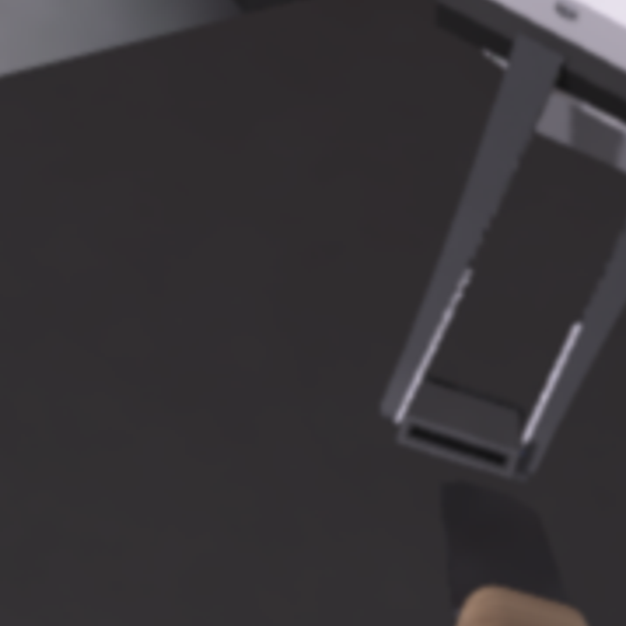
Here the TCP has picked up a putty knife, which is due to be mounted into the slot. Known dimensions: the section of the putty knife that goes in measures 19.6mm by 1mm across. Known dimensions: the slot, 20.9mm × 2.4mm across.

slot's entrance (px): (458, 446)
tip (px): (486, 489)
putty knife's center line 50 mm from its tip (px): (506, 573)
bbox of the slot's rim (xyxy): [407, 425, 508, 467]
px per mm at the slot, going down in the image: 4.8
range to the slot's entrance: 26.7 cm

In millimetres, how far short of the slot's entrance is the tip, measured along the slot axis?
Hard to tell when looking along the axis: probably 6 to 34 mm. A look from the side would help.
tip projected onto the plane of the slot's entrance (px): (488, 473)
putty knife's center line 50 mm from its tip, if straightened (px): (480, 561)

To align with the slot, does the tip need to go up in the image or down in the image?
up

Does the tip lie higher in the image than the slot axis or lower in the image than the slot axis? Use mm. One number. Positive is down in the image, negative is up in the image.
+5.7

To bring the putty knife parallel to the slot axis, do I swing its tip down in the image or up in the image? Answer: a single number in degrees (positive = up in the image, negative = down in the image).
-3

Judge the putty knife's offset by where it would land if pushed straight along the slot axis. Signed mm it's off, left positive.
-6.1 mm

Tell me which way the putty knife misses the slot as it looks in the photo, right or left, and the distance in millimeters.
Right, 6.1 millimeters
